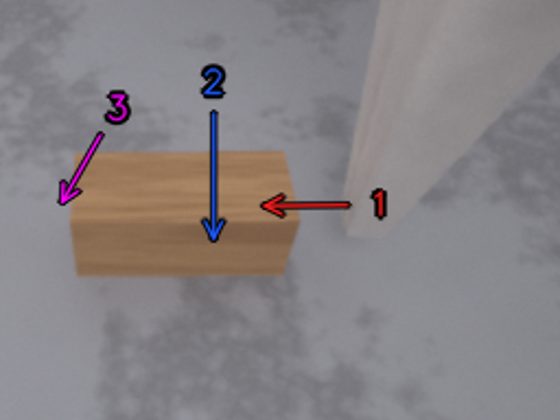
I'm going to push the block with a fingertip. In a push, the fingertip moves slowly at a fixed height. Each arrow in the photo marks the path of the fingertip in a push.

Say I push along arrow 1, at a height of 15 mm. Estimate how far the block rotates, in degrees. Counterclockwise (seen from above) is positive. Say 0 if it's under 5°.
0
